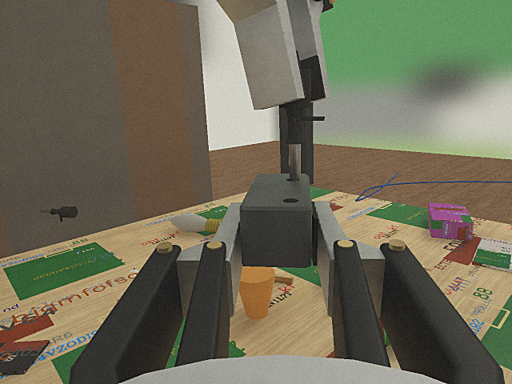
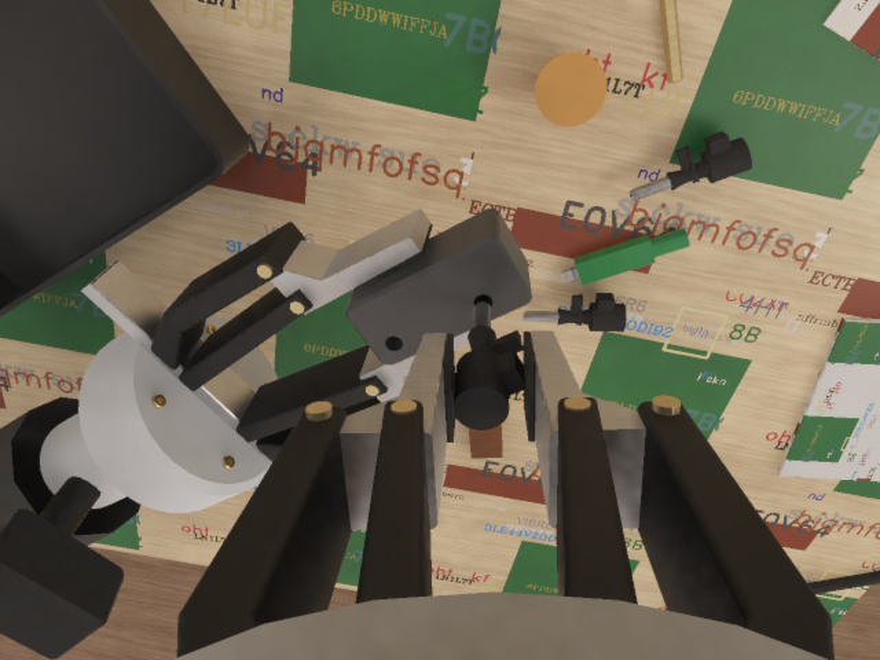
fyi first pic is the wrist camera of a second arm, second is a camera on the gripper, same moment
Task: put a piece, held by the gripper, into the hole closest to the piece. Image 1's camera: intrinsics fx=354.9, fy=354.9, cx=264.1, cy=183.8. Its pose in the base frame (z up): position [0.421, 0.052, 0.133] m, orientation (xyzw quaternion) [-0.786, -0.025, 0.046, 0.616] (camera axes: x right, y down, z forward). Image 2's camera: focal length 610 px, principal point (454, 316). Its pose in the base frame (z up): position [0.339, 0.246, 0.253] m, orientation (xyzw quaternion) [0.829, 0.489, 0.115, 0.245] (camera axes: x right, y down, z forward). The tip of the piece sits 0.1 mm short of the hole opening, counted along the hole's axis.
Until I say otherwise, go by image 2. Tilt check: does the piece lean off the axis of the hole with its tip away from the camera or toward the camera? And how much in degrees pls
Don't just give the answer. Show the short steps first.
If it were straight, the piece would be seen about 31° from end-on
It's seen about 31° from end-on
Its tail end leans 31 - 31 = 0°
Answer: 0°

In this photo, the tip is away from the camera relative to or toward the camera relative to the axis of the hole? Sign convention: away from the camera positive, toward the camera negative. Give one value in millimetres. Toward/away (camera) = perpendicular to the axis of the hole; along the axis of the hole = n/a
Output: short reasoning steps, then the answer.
Image 2: tip at (482, 306), hole at (483, 302)
Image 1: tip at (294, 179), hole at (292, 179)
Let g be the gap along the axis, d the offset away from image 2's camera, and s the offset to the right in image 2
s ≈ -0.2 mm
In image 2 it looks 1.2 mm out along the axis: 0.52 g + 0.86 d = 1.2
In image 1 it looks -0.1 mm out along the axis: 0.97 g - 0.12 d + 0.2 s = -0.1
Solving: g = 0.1 mm, d = 1.3 mm
Answer: 1.3

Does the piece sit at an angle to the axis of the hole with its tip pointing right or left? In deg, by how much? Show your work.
Tip at (482, 306)
30 mm back along its center line: (481, 368)
If it were straight, that would be at (481, 368)
The difference has a component of 0.0 px left
At about 3.97 px/mm, that's 0.0 / 3.97 = 0.0 mm
Its tail end leans asin(0.0 / 30) = 0° that way
Answer: 0°
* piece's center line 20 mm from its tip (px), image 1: (294, 133)
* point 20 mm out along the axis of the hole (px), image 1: (292, 133)
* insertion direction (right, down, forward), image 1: [0.02, 0.97, 0.24]
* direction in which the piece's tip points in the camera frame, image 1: [0.02, 0.97, 0.24]
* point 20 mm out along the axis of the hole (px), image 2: (482, 341)
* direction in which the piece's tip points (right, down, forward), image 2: [0.04, -0.54, 0.84]
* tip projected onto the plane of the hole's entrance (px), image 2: (482, 306)
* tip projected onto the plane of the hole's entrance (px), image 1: (294, 180)

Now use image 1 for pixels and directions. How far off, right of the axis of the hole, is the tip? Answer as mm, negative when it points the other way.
1.0
